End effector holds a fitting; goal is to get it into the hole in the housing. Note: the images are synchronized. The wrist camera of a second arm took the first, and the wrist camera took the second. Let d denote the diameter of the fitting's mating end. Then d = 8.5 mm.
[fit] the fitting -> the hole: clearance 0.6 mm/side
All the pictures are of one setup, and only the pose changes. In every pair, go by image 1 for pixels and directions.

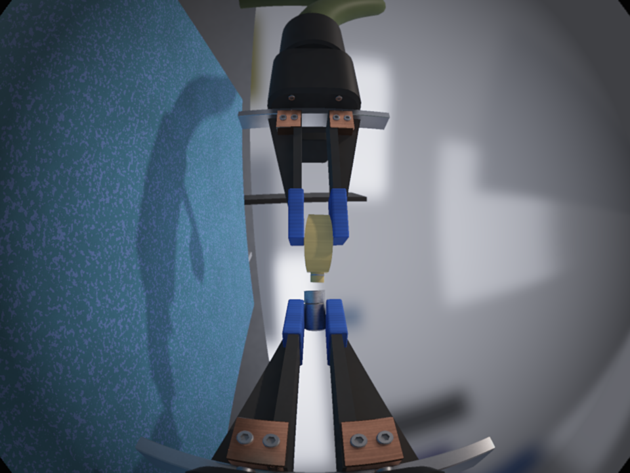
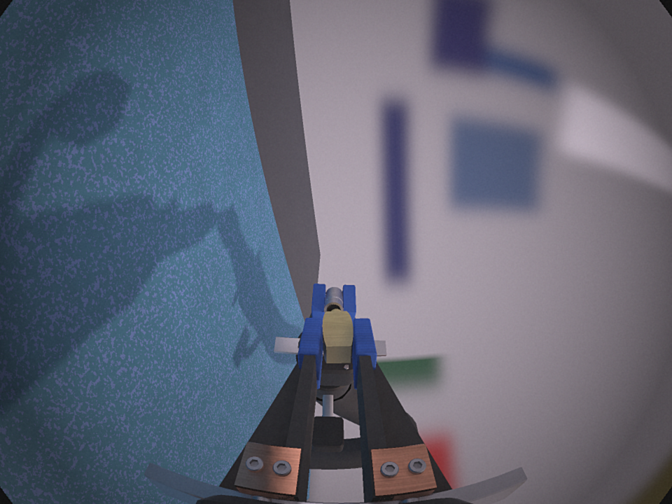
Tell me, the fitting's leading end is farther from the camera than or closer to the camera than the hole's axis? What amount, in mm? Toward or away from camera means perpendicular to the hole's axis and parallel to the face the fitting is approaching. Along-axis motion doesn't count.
Farther, 0.1 mm
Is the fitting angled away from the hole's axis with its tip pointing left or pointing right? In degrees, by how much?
Left, 3°
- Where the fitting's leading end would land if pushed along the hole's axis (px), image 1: [317, 290]

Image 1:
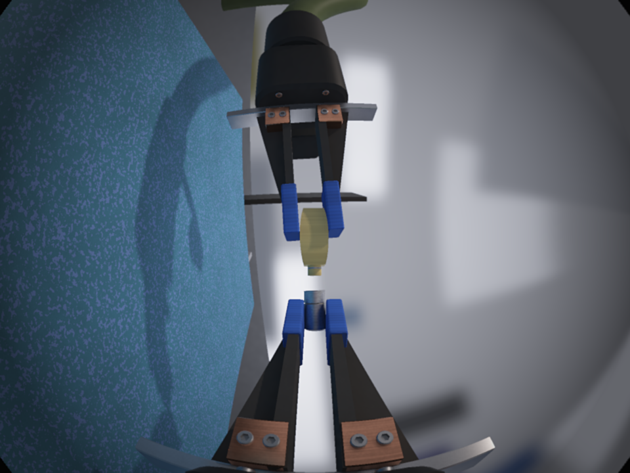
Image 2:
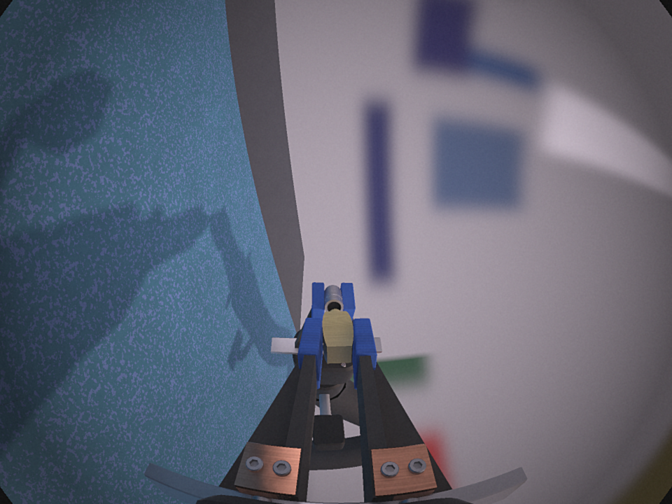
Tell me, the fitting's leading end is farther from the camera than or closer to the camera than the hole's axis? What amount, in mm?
Farther, 0.2 mm
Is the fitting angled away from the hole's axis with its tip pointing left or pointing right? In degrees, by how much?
0°
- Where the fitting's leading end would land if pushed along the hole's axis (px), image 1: [314, 290]

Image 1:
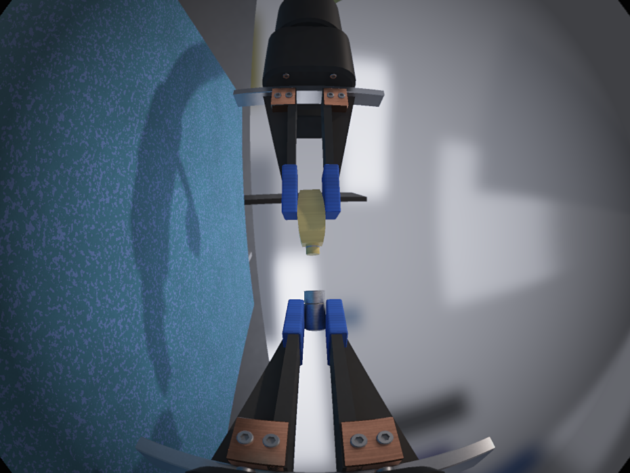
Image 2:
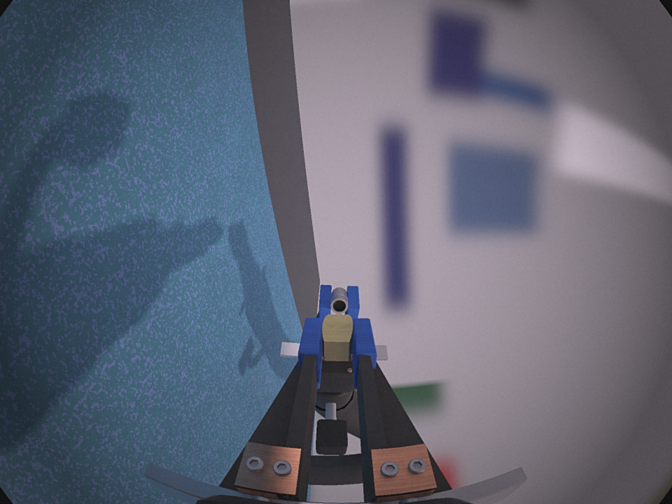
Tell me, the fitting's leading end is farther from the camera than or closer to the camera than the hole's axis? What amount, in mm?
Farther, 0.4 mm
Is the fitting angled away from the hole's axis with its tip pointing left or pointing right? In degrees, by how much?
Right, 2°
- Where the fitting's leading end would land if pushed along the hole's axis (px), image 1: [313, 290]
